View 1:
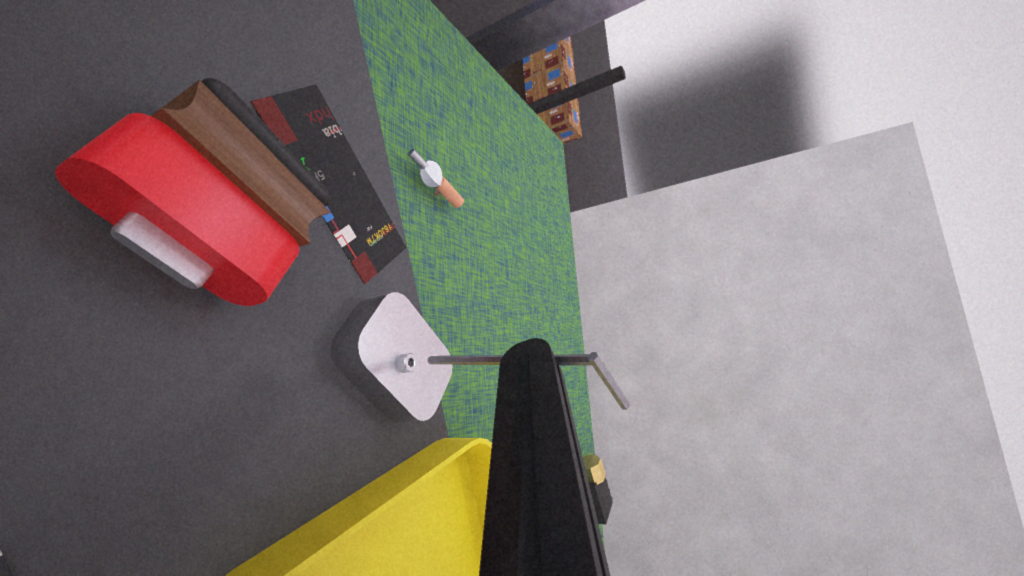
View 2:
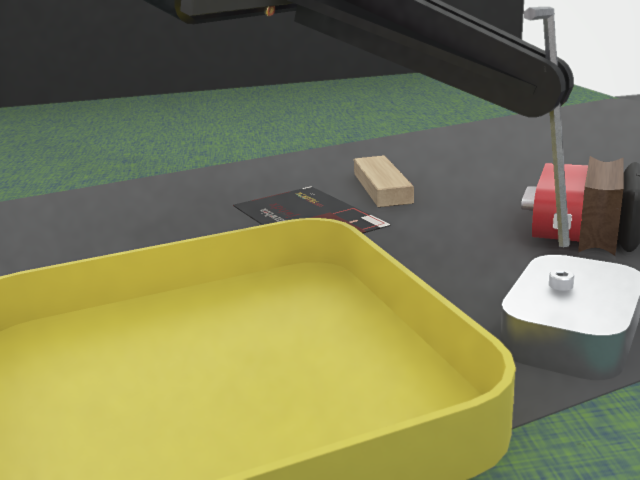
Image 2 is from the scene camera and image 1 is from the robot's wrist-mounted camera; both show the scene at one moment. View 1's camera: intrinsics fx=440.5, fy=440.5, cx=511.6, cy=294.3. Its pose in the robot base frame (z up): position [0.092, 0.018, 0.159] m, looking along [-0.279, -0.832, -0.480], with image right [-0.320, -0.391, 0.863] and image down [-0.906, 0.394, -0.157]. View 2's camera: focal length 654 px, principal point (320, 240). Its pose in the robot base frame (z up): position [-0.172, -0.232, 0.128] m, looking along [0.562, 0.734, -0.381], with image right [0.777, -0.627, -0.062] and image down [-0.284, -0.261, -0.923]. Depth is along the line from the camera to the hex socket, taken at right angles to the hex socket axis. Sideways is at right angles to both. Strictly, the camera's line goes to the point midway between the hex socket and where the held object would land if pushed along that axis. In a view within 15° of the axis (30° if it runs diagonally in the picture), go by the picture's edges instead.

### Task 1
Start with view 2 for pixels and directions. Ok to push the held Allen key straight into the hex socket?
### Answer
Not yet. Tilt the held Allen key's back end 8 deg to the right and 5 deg nearer to the camera, pivoting on its tip. Roll it 3 deg clockwise, as seen from its back end. Then guide it straight in.
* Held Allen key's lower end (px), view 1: (430, 360)
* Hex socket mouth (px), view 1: (411, 362)
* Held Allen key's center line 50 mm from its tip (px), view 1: (522, 359)
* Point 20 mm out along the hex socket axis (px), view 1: (447, 358)
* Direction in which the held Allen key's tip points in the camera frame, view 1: [-0.79, 0.09, 0.61]
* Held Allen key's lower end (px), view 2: (564, 245)
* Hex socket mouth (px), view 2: (561, 273)
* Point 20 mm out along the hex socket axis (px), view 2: (566, 222)
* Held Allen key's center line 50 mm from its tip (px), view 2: (554, 103)
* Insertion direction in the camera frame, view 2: [0.06, 0.92, 0.38]
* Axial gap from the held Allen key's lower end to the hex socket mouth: 11 mm
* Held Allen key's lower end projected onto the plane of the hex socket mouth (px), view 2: (561, 273)
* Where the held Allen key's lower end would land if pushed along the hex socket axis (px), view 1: (411, 362)
